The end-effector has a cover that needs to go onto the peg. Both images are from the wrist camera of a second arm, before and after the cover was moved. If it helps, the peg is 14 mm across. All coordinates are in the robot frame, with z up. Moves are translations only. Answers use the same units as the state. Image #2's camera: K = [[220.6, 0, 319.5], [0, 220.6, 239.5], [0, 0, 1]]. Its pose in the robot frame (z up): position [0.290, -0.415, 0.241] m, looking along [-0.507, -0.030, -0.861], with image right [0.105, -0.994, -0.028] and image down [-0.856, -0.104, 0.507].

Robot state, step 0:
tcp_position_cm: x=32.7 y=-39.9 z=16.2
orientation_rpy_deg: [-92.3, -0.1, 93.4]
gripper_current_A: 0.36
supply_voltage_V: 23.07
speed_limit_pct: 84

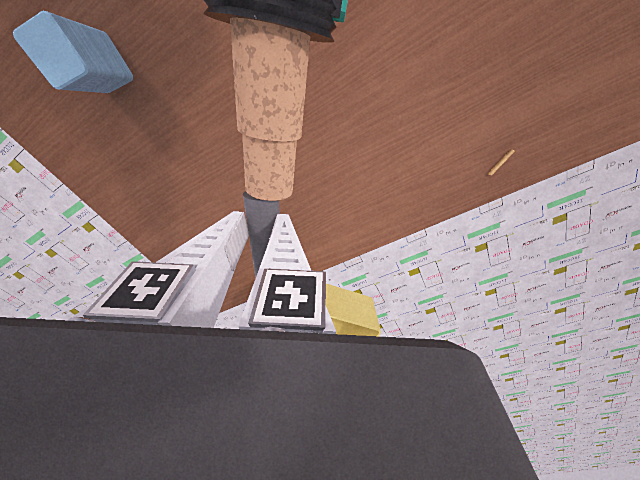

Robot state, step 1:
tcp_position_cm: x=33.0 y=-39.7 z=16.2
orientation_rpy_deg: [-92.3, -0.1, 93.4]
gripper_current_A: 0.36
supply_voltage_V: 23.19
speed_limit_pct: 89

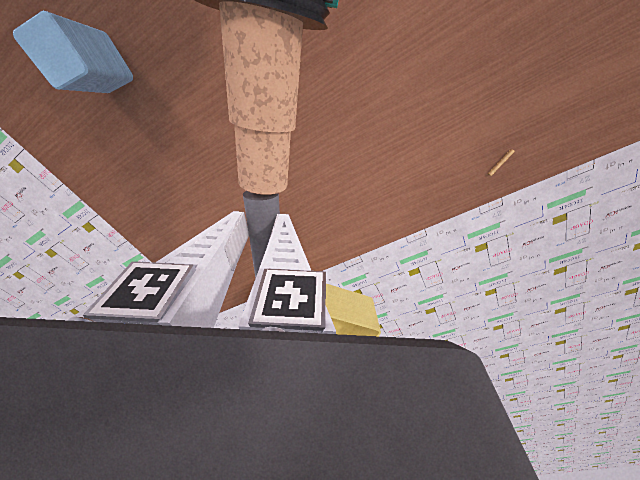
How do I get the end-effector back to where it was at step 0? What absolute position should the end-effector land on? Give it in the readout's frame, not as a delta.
x=32.7 y=-39.9 z=16.2
